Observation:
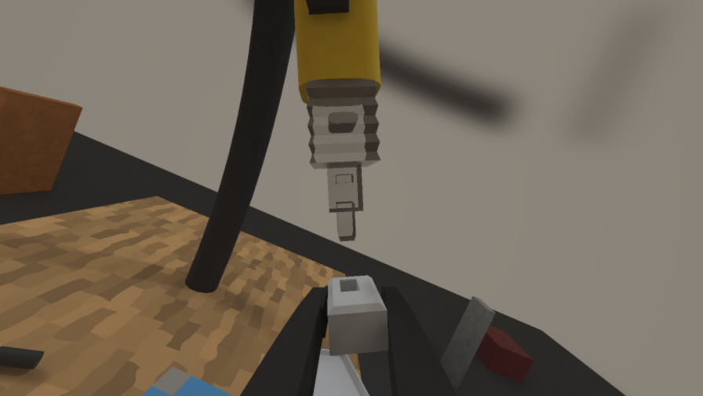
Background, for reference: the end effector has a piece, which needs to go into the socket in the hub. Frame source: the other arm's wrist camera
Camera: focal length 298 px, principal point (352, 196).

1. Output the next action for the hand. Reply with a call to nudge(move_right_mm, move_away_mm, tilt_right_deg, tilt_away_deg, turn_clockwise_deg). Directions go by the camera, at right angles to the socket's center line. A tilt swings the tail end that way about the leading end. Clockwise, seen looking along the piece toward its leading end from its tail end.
nudge(0.1, 0.0, 0, 0, 0)

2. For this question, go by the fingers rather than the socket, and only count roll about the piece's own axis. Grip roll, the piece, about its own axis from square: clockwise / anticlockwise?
anticlockwise

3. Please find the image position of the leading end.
(346, 238)

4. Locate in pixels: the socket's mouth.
(348, 284)

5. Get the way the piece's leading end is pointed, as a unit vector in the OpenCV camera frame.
[0.05, 1.00, 0.04]

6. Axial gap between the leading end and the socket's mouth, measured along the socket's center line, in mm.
19.3 mm

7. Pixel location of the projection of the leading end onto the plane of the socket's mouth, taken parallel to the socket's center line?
(348, 284)

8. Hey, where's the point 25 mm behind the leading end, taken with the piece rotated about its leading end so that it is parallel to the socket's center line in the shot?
(343, 177)
